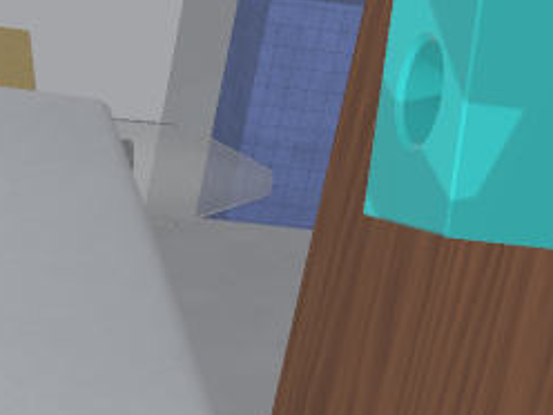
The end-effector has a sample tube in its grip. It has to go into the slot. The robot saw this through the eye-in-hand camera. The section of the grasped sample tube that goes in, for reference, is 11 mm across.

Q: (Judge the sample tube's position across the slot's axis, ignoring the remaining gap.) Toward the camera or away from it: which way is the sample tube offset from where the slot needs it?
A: Toward
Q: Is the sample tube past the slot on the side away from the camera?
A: No
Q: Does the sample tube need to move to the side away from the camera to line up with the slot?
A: Yes
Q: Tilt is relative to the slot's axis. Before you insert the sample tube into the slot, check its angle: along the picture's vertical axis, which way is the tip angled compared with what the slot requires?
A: Up
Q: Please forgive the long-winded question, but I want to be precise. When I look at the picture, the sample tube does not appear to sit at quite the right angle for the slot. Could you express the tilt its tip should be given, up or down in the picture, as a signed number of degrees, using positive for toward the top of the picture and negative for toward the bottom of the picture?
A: -2°
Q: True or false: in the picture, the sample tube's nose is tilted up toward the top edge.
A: True
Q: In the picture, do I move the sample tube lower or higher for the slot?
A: Move it higher in the picture.
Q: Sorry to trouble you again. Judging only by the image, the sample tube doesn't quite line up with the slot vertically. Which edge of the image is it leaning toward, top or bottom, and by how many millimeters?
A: Bottom, 12 mm
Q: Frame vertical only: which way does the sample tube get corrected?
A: Toward the top
